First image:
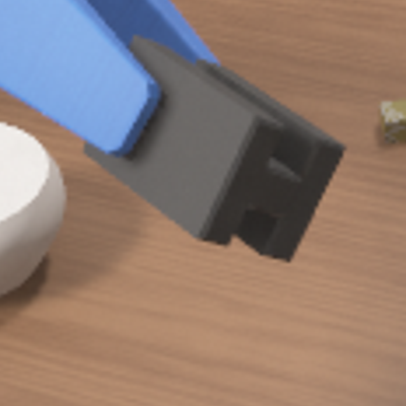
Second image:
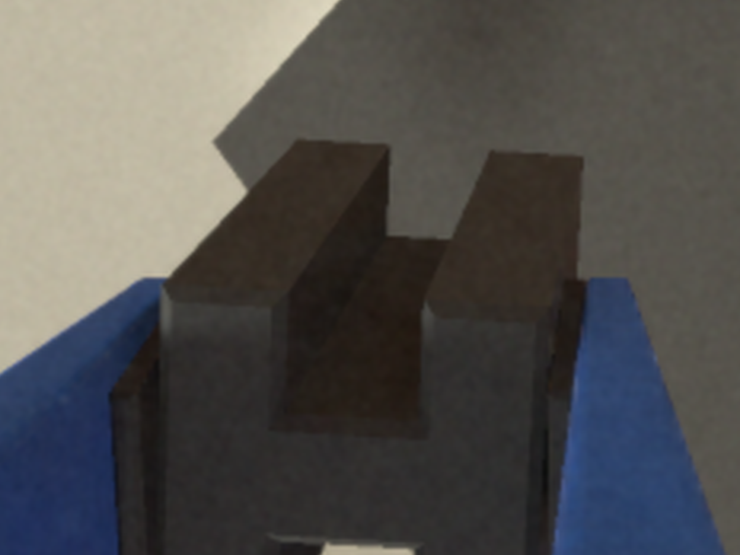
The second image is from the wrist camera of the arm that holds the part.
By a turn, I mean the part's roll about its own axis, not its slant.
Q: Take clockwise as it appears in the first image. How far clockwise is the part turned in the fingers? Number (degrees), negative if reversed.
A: -3
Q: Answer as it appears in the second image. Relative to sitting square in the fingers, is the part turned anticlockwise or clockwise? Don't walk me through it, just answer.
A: Clockwise
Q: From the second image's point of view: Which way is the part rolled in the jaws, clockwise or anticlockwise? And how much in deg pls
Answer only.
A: 3° clockwise
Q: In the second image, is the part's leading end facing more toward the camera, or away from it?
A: Away
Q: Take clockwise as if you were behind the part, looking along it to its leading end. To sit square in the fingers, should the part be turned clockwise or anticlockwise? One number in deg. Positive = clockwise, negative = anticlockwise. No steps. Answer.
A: -3
